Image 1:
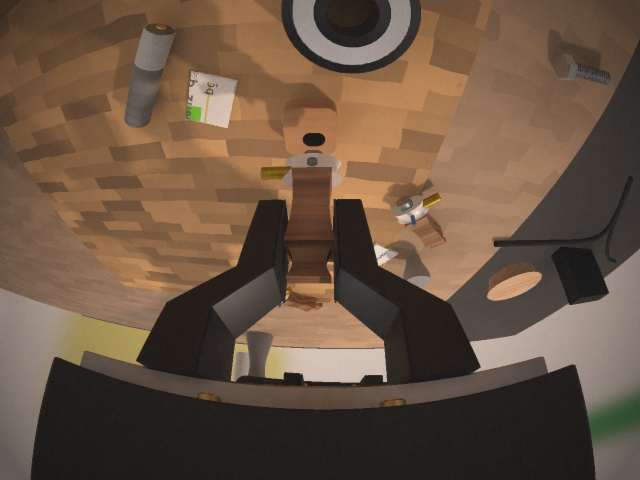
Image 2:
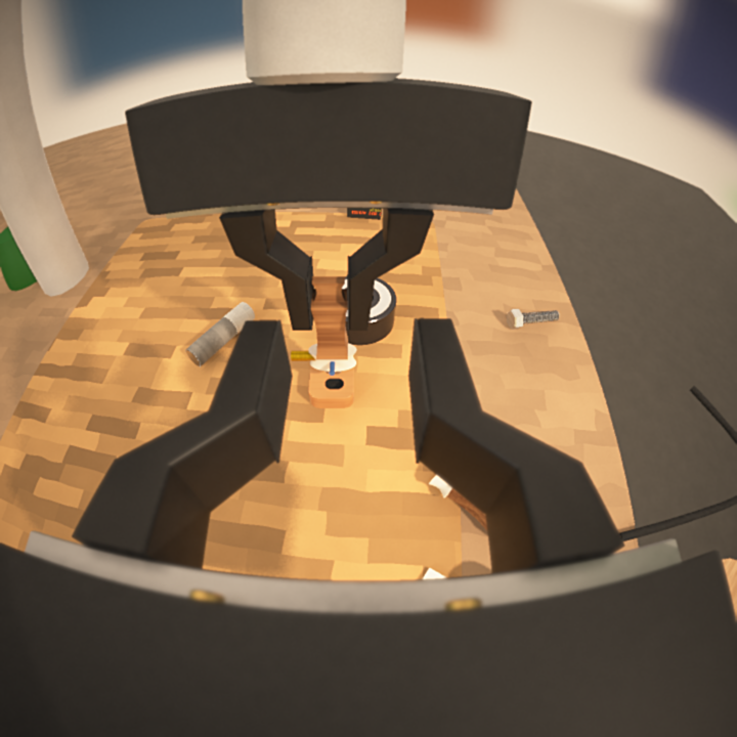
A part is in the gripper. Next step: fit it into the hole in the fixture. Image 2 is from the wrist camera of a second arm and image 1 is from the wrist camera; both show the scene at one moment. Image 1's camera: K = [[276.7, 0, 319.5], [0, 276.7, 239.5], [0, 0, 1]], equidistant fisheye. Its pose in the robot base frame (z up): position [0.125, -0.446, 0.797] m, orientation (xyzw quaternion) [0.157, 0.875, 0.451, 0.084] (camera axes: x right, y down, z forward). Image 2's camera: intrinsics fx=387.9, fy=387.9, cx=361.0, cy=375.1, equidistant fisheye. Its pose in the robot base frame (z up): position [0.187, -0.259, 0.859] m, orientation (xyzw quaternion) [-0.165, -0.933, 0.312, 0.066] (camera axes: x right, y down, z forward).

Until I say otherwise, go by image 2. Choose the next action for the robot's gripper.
It's lined up and straight, so push it straight in.
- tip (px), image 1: [313, 155]
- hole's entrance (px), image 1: [313, 139]
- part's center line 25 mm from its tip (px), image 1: [311, 196]
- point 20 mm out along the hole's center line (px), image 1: [312, 166]
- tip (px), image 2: [333, 369]
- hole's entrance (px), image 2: [334, 383]
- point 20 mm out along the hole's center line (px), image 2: [333, 360]
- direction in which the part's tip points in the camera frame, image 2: [-0.02, 0.60, 0.80]
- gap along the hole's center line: 12.4 mm
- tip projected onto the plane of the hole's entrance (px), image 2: [334, 383]
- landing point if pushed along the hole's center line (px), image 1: [313, 139]
